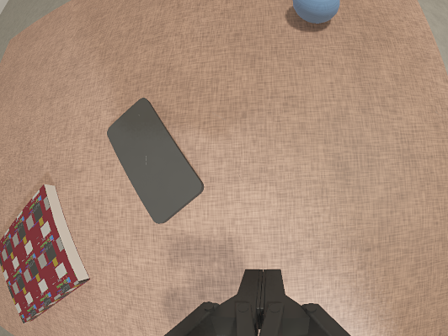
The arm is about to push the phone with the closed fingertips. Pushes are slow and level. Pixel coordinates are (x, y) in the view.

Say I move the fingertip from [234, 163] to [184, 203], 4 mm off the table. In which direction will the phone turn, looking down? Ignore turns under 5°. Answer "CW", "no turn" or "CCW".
CW
